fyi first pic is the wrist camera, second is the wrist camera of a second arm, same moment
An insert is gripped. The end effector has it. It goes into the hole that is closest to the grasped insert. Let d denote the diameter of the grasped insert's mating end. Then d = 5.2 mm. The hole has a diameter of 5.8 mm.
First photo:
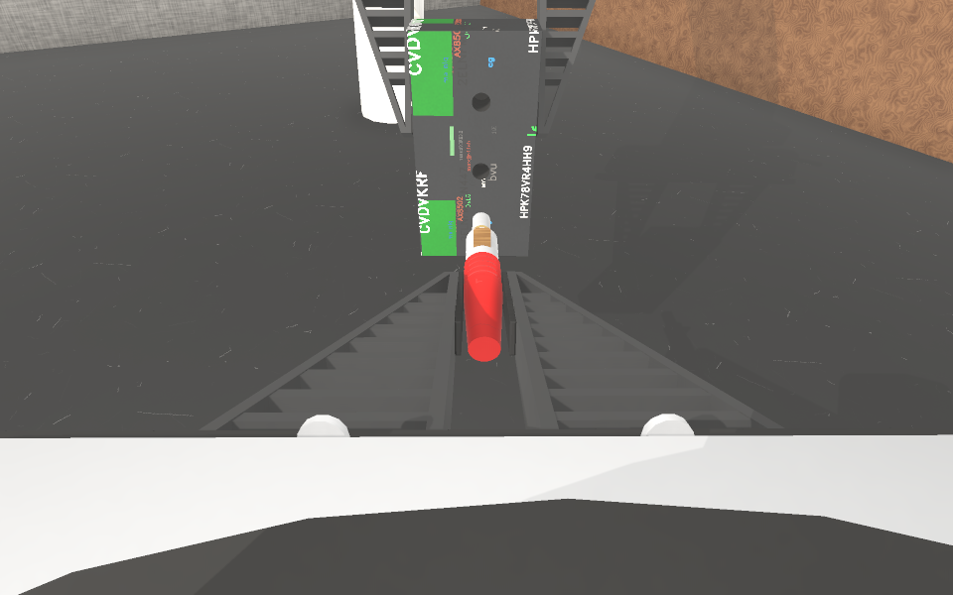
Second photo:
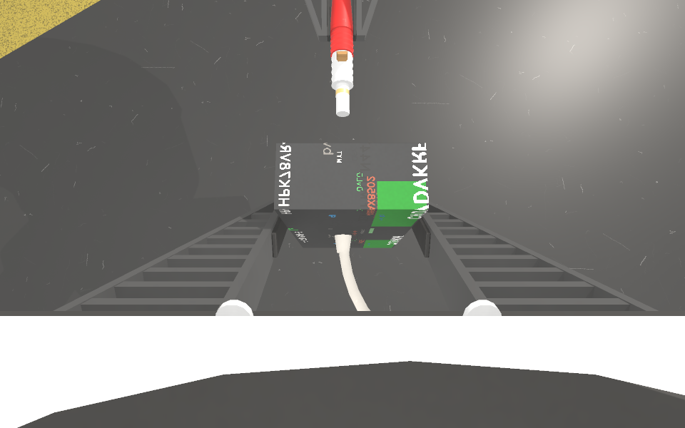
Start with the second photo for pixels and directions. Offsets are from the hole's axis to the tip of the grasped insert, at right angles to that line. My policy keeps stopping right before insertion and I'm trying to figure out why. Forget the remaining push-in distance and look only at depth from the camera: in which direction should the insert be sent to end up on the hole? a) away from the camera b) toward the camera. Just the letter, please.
b
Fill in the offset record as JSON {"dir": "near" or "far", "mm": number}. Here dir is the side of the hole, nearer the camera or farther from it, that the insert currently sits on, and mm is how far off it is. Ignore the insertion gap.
{"dir": "far", "mm": 2.0}
